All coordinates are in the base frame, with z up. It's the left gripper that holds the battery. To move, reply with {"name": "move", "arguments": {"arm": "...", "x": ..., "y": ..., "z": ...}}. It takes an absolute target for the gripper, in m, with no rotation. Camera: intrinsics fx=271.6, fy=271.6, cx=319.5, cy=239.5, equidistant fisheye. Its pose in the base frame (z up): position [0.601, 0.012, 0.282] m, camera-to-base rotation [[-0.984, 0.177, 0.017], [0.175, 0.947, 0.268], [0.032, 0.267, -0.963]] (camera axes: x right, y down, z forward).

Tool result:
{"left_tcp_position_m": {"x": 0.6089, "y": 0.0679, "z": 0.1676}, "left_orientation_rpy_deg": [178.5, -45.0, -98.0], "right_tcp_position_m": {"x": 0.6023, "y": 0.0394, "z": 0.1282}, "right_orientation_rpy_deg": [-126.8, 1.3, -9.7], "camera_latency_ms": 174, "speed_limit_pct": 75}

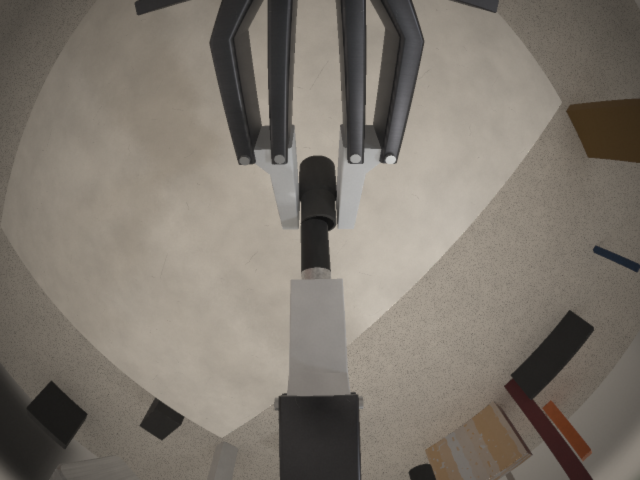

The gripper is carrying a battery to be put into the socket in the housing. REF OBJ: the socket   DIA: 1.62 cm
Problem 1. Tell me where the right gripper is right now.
{"x": 0.6023, "y": 0.0394, "z": 0.1282}
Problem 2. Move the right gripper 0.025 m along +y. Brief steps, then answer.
Now at {"x": 0.6023, "y": 0.0394, "z": 0.1282}
Move by {"x": 0.0000, "y": 0.0250, "z": 0.0000}
x: 0.6023 + 0.0000 = 0.6023
y: 0.0394 + 0.0250 = 0.0644
z: 0.1282 + 0.0000 = 0.1282
Final answer: {"name": "move", "arguments": {"arm": "right", "x": 0.6023, "y": 0.0644, "z": 0.1282}}
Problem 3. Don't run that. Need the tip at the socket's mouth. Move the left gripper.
{"name": "move", "arguments": {"arm": "left", "x": 0.6064, "y": 0.0679, "z": 0.1668}}
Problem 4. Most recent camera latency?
174 ms
